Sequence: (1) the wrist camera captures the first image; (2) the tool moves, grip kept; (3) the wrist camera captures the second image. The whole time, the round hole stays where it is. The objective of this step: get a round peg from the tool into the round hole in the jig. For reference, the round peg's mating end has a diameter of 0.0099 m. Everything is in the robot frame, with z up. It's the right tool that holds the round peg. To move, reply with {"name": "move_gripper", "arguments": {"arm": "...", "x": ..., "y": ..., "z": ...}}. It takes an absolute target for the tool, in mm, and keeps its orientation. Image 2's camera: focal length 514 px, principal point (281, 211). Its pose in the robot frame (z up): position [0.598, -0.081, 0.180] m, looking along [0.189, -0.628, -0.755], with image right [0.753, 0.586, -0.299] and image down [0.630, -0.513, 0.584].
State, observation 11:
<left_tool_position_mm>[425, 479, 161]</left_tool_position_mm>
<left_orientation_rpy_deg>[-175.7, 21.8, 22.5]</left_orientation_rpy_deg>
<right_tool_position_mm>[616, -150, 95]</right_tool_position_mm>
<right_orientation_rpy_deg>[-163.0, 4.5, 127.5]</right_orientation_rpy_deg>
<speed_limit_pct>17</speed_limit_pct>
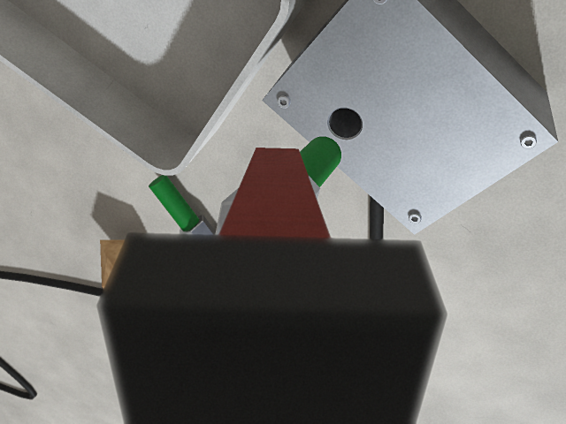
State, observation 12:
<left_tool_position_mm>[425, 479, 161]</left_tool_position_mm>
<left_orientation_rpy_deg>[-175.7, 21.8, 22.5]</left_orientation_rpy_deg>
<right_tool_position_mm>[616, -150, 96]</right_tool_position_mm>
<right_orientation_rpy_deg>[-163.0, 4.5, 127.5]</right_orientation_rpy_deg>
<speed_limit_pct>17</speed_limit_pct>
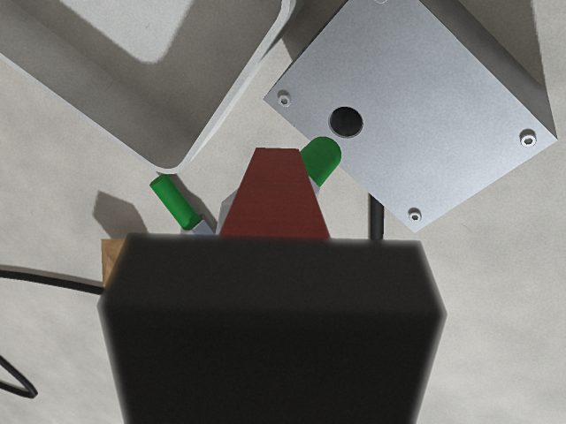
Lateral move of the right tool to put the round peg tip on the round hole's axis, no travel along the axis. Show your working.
Now at [616, -150, 96]
Move by [3, -3, 0]
x: 616 + 3 = 619
y: -150 - 3 = -153
z: 96 + 0 = 96
Answer: {"name": "move_gripper", "arguments": {"arm": "right", "x": 619, "y": -153, "z": 96}}
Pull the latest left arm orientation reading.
[-175.7, 21.8, 22.5]
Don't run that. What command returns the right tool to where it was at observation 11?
{"name": "move_gripper", "arguments": {"arm": "right", "x": 616, "y": -150, "z": 95}}
